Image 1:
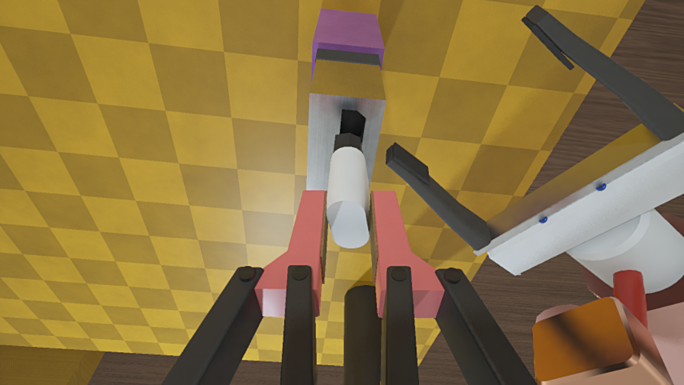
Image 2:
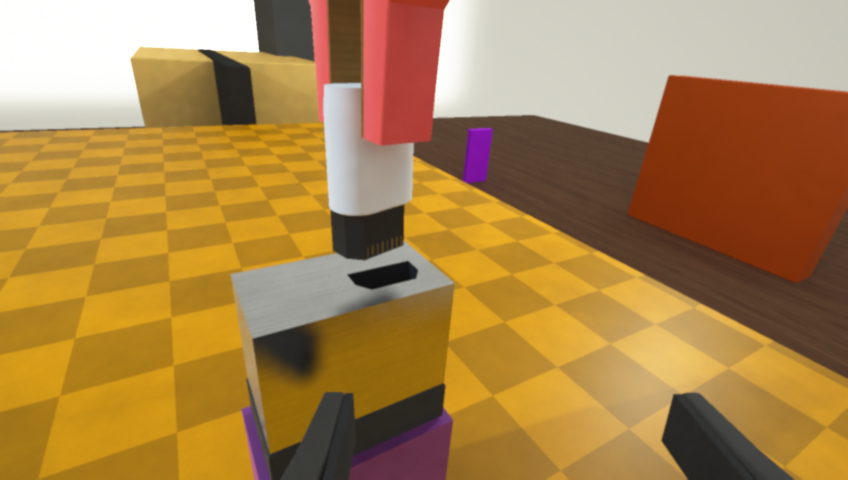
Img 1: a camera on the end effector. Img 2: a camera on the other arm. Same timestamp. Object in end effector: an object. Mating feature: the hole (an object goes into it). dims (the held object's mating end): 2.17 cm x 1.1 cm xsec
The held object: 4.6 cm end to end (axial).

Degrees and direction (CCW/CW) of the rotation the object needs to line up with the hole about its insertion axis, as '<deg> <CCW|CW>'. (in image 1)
15 CW
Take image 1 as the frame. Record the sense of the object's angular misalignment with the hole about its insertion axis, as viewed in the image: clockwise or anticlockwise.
anticlockwise
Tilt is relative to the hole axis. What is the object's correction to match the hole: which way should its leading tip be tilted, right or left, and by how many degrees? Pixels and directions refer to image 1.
Left, 2 degrees
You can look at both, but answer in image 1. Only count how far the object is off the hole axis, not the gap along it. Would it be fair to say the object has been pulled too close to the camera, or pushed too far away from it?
pushed
